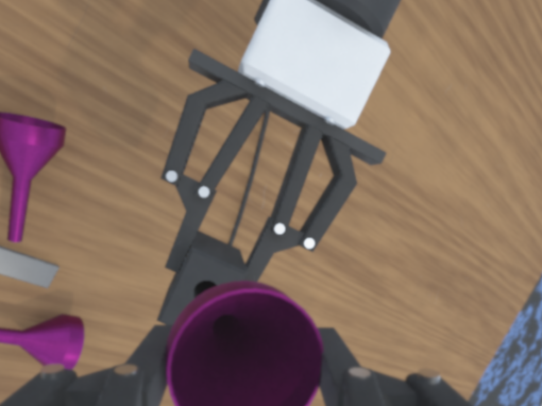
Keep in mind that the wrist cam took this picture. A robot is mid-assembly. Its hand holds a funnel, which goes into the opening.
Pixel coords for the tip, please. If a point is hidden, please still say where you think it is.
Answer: (210, 299)
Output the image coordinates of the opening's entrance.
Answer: (206, 293)
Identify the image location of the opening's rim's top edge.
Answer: (206, 280)
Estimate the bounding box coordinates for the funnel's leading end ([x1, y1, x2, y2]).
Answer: [199, 288, 220, 309]
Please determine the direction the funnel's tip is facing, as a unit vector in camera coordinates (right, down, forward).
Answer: [-0.25, -0.13, 0.96]
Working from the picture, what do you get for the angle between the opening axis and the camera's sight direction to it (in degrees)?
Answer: 15°
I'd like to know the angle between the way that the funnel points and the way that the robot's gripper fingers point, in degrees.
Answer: 12°
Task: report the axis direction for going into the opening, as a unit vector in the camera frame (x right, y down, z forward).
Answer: [-0.12, -0.17, 0.98]
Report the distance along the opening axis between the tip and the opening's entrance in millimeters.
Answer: Can't tell exactly from nearly end-on: roughly 16 to 38 mm. A side view would help.
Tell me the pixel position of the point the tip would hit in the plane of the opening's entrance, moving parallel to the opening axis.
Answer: (210, 285)
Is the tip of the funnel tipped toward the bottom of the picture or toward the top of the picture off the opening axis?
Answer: Down
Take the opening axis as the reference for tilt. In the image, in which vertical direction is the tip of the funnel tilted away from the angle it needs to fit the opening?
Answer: Down
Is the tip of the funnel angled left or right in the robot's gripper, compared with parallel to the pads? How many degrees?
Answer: Left, 12°
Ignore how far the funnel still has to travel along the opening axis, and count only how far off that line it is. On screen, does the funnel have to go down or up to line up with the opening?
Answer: Down
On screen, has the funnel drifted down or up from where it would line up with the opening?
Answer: Up
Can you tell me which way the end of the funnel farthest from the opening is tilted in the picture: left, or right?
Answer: Right
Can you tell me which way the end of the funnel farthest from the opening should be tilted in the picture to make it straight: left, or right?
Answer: Left
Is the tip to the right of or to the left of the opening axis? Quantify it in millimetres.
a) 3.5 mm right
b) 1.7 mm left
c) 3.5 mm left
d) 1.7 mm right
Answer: d
